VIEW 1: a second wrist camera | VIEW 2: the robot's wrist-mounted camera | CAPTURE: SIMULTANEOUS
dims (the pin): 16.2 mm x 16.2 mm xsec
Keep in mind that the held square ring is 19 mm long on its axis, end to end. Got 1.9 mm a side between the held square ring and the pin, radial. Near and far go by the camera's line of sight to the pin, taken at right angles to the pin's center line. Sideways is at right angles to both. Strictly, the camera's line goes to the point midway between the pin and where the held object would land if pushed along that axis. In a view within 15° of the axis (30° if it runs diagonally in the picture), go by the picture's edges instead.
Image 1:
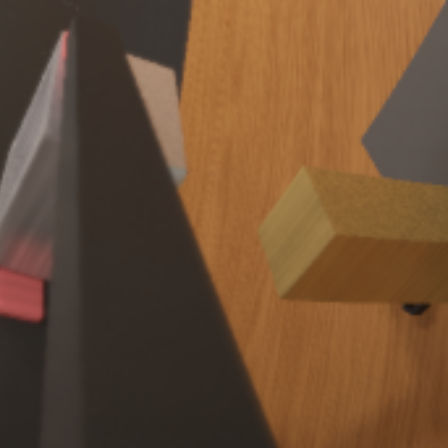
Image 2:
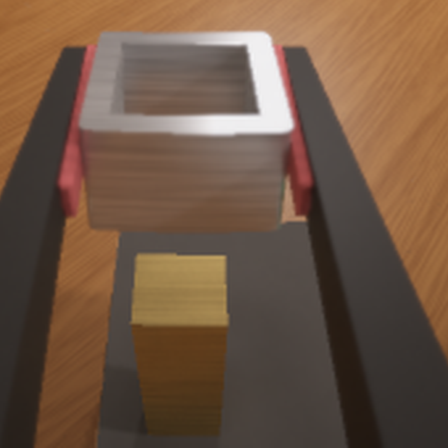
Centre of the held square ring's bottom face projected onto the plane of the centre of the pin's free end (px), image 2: [185, 268]
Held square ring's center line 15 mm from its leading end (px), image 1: [48, 151]
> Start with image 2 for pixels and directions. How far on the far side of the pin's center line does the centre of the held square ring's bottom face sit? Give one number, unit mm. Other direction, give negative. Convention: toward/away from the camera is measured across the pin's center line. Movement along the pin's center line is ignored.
4.9
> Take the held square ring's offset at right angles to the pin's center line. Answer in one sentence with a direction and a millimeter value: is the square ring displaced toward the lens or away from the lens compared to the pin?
It is displaced 4.9 mm away from the lens.
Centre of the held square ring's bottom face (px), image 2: [184, 174]
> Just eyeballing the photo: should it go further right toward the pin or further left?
It should go further left.
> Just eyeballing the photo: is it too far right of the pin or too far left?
It's too far right.
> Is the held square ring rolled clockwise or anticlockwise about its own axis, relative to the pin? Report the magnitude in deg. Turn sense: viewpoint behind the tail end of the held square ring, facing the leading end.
Anticlockwise, 1 deg
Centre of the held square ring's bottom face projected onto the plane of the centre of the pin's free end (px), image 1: [287, 207]
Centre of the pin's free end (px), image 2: [179, 289]
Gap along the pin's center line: 26.5 mm
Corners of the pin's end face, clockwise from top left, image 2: [136, 253], [224, 254], [227, 325], [130, 324]
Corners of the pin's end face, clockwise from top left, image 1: [303, 164], [335, 234], [280, 299], [256, 229]
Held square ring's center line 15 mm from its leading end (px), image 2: [184, 98]
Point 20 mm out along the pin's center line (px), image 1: [182, 215]
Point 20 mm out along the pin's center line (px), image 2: [177, 222]
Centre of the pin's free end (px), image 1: [292, 232]
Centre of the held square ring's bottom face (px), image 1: [142, 181]
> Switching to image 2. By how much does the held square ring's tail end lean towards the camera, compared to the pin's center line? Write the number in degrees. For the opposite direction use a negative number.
-6
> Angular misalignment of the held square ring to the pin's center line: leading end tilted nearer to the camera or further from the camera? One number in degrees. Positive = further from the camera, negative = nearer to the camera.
-6
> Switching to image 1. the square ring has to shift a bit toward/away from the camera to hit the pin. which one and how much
toward, 3.0 mm
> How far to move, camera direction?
3.0 mm toward the camera.
